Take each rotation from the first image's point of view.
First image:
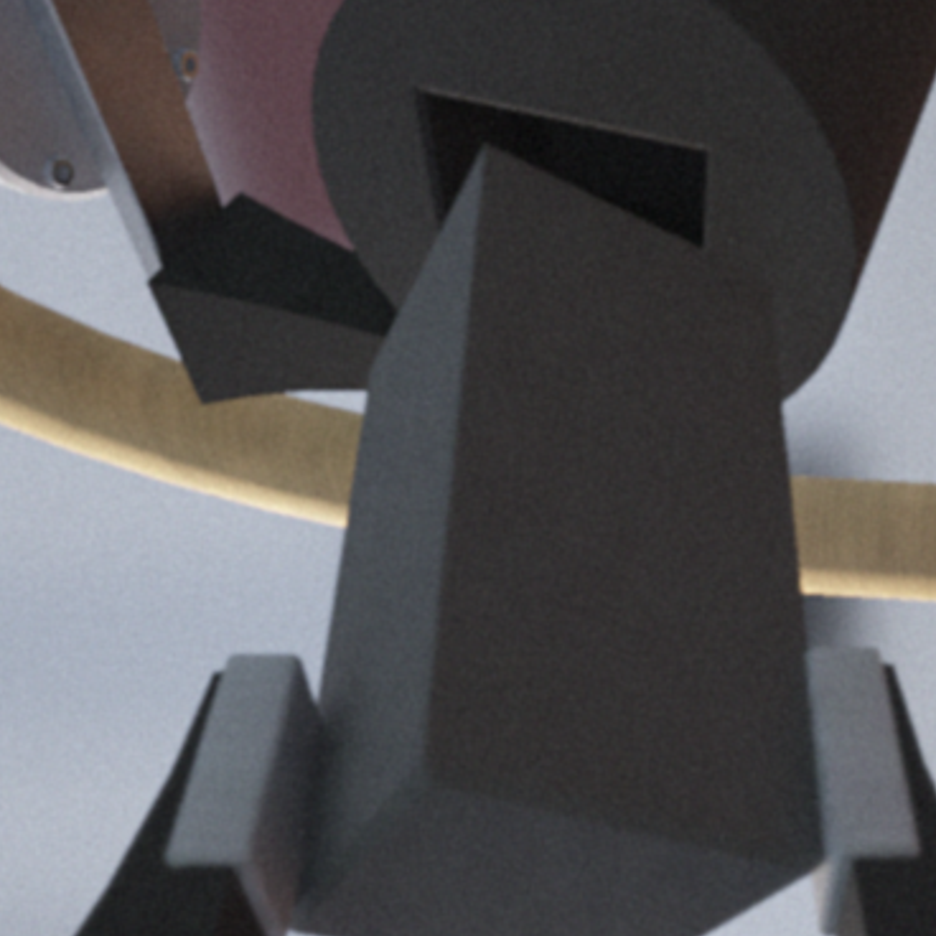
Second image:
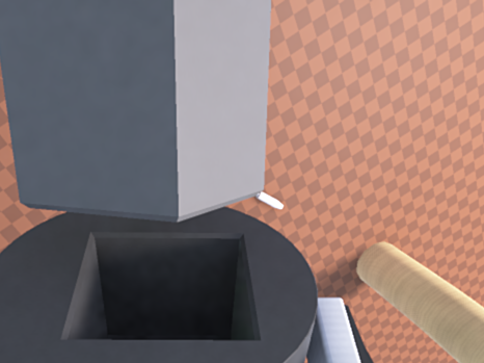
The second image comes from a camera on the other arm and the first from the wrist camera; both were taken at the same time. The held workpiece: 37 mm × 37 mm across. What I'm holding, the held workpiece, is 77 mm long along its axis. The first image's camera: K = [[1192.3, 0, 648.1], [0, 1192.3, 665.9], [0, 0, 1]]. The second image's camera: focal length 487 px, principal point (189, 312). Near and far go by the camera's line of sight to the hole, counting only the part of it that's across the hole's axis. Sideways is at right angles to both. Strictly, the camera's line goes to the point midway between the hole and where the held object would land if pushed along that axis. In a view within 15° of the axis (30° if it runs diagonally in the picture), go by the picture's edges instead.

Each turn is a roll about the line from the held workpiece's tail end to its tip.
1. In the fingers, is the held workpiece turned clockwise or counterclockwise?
Clockwise
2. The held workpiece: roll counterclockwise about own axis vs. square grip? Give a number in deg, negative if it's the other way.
-30.0
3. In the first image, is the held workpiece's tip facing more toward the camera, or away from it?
Away
